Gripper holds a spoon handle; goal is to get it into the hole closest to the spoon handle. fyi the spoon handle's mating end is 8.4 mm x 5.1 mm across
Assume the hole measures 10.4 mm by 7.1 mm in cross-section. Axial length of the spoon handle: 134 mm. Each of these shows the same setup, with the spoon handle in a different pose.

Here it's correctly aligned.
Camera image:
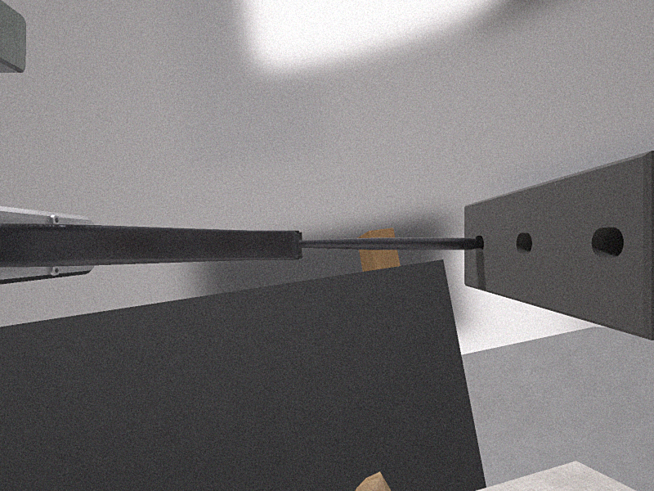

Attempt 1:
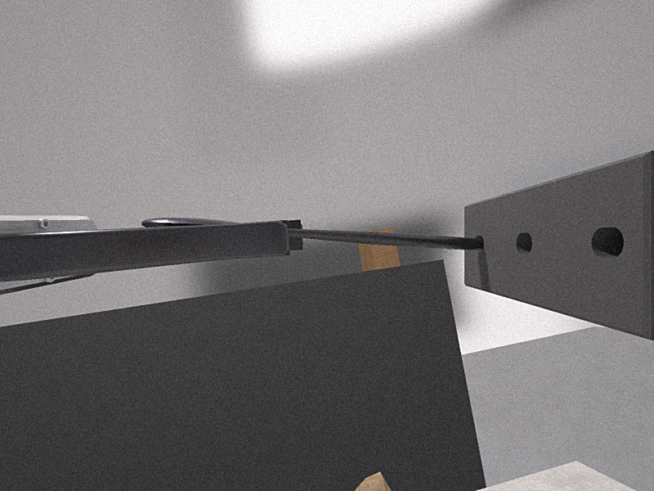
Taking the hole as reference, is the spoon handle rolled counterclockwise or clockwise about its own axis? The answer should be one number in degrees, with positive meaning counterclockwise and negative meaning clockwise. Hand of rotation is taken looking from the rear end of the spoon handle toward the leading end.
2
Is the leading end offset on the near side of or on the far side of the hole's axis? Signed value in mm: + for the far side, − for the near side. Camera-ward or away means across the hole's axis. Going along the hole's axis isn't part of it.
-1
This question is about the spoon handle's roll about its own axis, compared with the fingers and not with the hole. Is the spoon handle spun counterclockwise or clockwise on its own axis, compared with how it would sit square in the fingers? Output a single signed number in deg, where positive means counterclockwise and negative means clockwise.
7
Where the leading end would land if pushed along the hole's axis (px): (480, 244)
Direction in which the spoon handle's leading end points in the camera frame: [0.98, 0.06, 0.19]

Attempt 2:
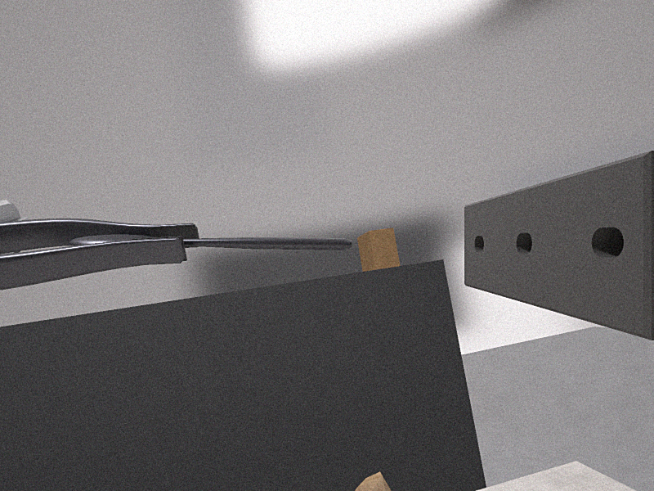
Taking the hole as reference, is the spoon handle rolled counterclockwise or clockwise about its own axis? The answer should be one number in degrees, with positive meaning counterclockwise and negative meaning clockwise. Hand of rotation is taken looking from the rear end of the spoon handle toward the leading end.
-8
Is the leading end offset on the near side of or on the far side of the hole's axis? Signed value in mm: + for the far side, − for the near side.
11
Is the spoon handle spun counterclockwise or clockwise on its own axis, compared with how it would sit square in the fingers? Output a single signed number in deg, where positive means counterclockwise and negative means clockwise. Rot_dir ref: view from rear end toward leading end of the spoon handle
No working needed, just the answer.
12
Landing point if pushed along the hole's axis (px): (469, 244)
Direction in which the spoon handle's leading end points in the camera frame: [1.00, 0.01, -0.07]

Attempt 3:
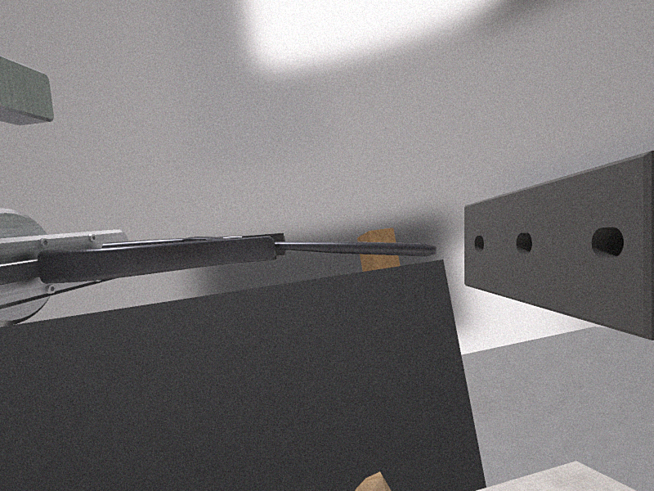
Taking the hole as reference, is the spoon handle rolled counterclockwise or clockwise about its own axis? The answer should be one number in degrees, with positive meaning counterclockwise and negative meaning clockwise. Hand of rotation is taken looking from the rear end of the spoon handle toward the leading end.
10
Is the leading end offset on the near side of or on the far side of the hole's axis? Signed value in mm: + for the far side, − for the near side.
-3
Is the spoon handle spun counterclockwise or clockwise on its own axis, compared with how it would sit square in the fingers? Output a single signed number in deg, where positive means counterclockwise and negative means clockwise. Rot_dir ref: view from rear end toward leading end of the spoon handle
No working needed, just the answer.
15
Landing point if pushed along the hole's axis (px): (481, 250)
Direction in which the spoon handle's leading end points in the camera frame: [0.93, 0.03, -0.38]

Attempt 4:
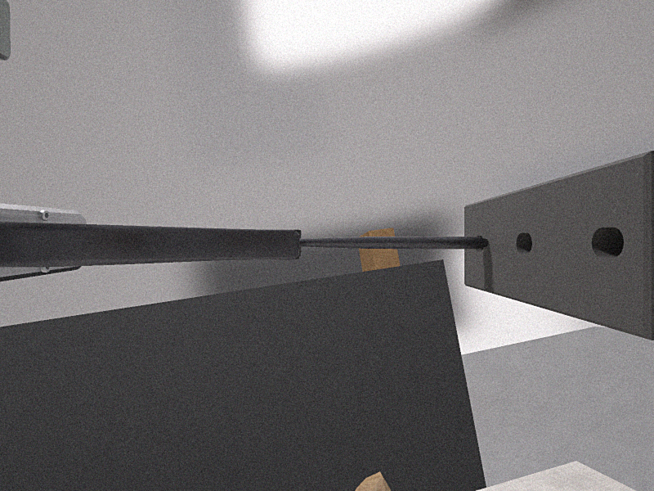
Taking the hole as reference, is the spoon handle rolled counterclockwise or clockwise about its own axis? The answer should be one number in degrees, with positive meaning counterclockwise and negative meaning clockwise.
-2
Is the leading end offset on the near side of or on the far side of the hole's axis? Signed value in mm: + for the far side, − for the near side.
-8
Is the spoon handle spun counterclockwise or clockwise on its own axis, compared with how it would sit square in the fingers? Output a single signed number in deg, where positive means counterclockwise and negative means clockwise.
0
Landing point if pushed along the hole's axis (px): (486, 242)
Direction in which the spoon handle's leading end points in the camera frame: [1.00, 0.00, -0.06]

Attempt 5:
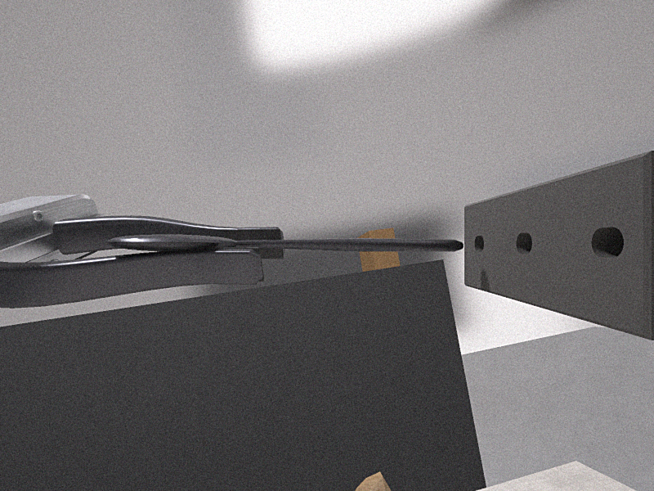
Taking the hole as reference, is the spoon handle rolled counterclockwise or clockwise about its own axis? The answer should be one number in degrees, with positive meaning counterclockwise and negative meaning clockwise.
2
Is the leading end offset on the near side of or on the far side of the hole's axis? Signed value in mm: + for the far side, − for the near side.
-2
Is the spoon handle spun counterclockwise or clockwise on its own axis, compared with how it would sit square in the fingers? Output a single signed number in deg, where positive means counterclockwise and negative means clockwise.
24
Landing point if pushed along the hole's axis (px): (481, 245)
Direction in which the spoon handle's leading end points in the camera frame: [0.96, 0.01, 0.27]

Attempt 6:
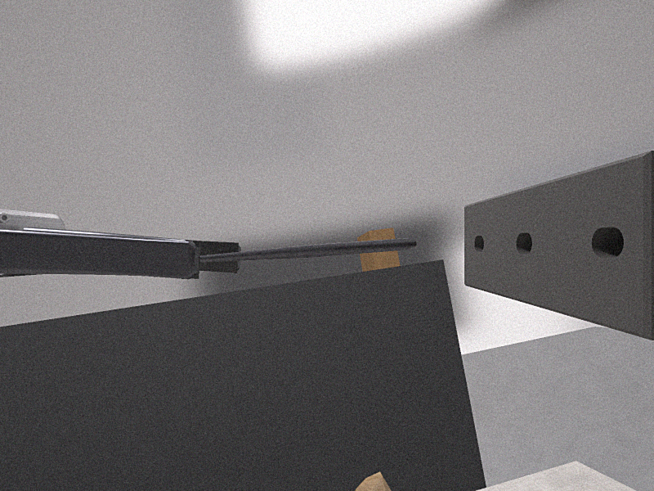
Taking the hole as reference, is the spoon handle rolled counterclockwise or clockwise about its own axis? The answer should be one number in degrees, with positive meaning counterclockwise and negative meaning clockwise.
0
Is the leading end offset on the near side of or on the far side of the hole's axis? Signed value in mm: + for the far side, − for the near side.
4
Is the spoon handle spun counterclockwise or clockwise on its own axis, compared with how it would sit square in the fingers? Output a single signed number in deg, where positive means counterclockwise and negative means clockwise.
-2
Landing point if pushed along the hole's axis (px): (475, 243)
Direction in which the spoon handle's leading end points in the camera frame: [0.96, -0.07, 0.28]

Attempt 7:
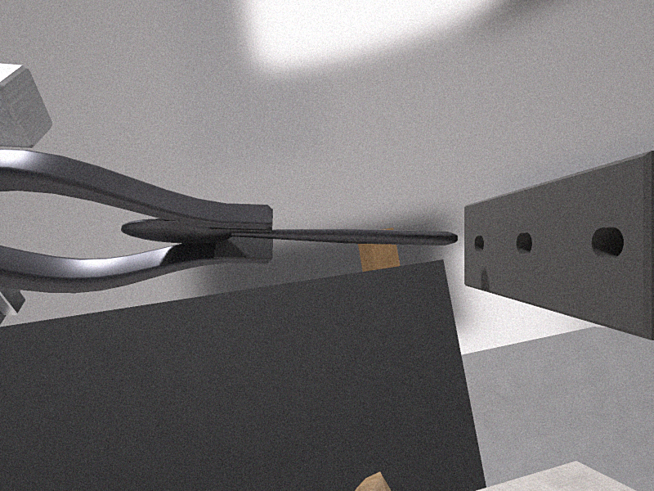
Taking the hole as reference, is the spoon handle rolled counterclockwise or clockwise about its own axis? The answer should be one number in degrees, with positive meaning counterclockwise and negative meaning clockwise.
15
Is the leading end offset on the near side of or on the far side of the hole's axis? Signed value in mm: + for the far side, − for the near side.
-3
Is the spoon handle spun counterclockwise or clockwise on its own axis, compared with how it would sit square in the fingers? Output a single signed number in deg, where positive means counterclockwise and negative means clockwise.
-31
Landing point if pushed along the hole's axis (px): (481, 238)
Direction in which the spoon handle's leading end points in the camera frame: [0.99, 0.02, 0.11]
